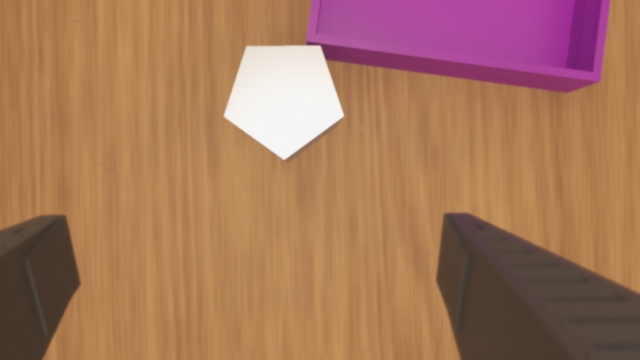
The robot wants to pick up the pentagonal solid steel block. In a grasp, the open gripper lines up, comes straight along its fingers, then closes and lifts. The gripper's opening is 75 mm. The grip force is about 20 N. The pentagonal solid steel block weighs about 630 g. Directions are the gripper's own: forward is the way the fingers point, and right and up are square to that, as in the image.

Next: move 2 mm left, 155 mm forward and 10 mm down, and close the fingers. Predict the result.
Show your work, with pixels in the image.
Open fingertips: (201, 94) and (358, 94)
Their height above the table: 26 mm
Way in: clear.
The fingers overlap it by 24 mm from their tips.
Width at the pads: 52 mm
Once gripped, the pads press on it head-on.
Weight: about 630 g
Center of mass: (285, 104)
The pads can hold that.
Answer: It's held firmly, and lifts cleanly.

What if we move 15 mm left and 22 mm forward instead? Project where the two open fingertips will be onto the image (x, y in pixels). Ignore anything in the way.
(46, 200) and (355, 199)
